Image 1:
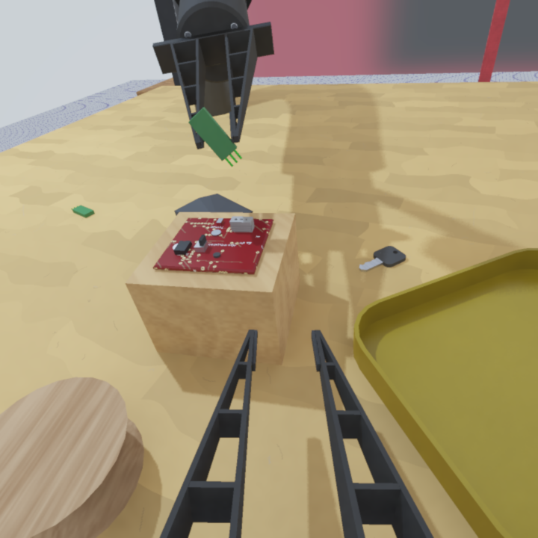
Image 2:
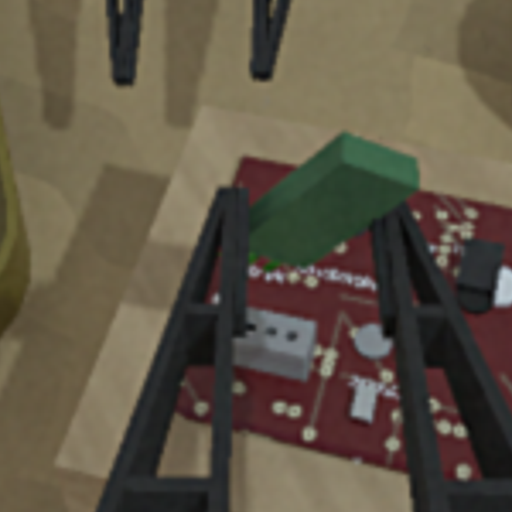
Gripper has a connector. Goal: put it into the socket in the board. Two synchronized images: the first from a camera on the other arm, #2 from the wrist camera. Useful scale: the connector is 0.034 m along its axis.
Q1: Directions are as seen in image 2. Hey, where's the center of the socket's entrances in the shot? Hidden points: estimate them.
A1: (270, 330)
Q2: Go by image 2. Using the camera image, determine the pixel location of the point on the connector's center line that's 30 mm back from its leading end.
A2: (365, 172)
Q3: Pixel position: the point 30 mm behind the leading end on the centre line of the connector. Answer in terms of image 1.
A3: (200, 120)
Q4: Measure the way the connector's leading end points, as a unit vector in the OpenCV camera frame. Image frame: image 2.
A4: [-0.51, 0.53, 0.68]
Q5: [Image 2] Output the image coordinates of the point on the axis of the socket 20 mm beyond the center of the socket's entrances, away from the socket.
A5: (266, 258)
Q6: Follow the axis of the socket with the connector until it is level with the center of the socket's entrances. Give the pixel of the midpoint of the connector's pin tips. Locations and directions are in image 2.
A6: (254, 383)
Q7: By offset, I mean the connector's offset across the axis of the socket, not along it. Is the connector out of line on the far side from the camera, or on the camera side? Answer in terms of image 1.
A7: On the far side from the camera, 9.3 mm.
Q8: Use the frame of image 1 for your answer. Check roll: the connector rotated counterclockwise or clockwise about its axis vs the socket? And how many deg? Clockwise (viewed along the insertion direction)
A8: counterclockwise, 15 degrees
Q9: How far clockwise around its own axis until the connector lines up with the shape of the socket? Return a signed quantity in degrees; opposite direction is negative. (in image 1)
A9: 15
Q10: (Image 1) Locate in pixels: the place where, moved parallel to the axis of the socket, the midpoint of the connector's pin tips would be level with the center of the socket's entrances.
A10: (245, 211)
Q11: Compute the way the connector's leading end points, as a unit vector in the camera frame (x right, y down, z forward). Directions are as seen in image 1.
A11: [0.63, 0.67, 0.39]
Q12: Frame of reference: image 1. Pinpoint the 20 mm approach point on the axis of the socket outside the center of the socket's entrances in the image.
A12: (236, 189)
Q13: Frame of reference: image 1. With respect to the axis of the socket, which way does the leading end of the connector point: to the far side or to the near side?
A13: near side
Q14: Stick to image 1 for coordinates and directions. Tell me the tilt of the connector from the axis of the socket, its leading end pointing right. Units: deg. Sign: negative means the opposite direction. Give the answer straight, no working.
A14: 32
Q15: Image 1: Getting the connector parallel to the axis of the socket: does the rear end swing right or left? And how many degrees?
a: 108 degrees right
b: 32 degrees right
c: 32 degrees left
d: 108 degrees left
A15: b
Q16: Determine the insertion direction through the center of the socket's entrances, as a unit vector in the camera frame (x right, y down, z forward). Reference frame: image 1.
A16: [0.11, 0.78, 0.62]
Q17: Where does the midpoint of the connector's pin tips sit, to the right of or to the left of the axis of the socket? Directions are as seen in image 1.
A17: right
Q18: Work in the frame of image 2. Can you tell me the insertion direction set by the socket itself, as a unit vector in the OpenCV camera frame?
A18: [0.04, 0.74, 0.67]
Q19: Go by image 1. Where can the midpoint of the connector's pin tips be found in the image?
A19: (237, 162)
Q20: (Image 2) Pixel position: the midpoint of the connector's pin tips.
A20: (246, 262)
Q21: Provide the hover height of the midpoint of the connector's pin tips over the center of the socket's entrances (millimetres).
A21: 32.6 mm
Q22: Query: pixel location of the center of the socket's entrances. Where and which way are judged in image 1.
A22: (241, 219)
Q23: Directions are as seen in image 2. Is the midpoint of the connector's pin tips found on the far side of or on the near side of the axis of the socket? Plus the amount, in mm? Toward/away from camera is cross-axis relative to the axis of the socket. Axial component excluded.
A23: near side, 9.4 mm
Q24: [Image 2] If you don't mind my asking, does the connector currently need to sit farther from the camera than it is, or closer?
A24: farther
